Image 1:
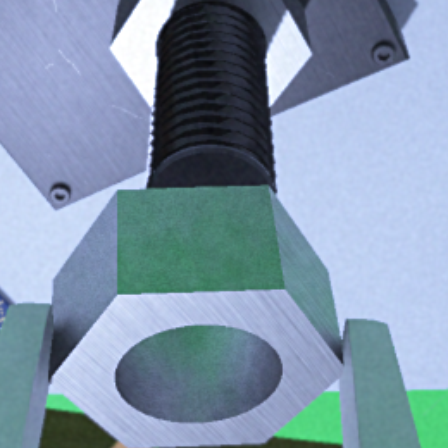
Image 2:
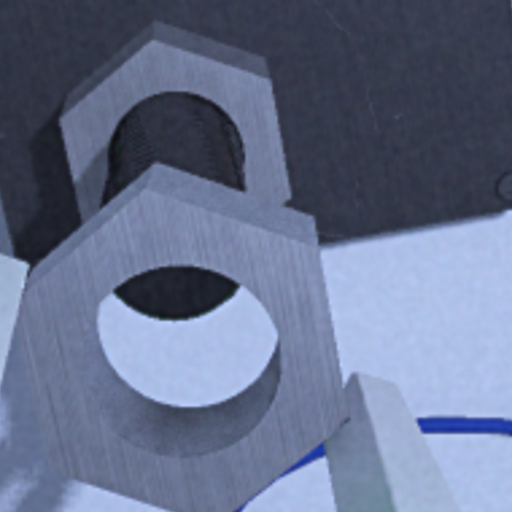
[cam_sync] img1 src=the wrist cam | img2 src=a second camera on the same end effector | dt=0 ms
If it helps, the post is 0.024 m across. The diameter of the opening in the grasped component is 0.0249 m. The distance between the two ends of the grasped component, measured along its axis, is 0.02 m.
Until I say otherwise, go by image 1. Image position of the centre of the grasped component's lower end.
[191, 273]
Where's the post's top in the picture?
[210, 201]
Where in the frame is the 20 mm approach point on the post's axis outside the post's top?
[210, 279]
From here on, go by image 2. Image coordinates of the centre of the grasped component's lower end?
[188, 320]
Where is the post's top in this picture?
[173, 250]
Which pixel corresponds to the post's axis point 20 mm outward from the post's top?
[172, 297]
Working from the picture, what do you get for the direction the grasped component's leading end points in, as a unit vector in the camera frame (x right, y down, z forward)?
[0.06, -0.22, 0.97]
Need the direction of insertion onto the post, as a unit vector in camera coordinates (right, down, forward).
[0.01, -0.33, 0.95]
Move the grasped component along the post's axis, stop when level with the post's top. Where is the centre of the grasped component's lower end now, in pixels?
[188, 269]
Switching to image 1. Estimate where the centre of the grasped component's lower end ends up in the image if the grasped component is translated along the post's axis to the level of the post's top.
[193, 191]
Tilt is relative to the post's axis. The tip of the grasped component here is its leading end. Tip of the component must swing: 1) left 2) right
2
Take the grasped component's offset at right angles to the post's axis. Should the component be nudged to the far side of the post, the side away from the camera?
Yes
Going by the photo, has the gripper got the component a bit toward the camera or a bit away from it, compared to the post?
A bit toward the camera, 2.2 mm.
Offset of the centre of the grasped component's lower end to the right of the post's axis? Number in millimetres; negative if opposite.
-3.1
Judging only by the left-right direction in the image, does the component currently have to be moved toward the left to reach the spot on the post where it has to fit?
No
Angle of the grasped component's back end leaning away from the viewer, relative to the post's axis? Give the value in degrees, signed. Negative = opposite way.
+5
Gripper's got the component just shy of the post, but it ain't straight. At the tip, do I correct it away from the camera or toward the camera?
Away
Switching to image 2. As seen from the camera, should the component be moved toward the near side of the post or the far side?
near
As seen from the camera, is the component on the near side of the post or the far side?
far
